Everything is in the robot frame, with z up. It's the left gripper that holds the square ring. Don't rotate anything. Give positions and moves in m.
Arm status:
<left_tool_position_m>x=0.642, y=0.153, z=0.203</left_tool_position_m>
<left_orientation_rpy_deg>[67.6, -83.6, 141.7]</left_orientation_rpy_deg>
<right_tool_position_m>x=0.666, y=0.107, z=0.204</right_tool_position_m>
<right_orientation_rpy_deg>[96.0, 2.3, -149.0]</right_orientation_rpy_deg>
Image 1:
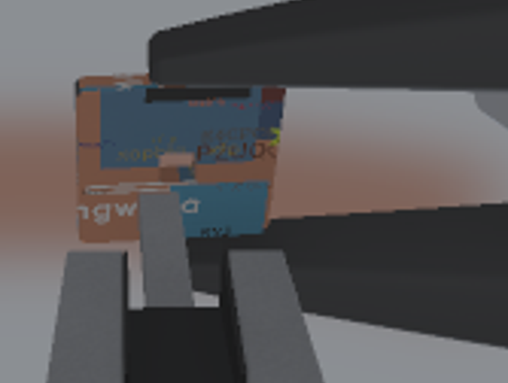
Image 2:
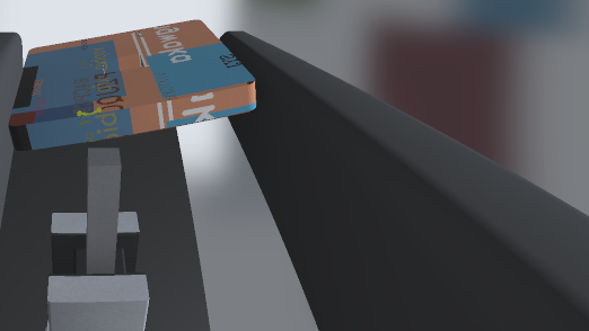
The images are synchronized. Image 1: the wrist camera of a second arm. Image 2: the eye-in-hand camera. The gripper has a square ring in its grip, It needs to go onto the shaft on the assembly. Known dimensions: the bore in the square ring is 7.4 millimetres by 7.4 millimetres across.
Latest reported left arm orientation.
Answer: [67.6, -83.6, 141.7]

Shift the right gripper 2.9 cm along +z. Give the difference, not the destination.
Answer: x=0.000, y=0.000, z=0.029
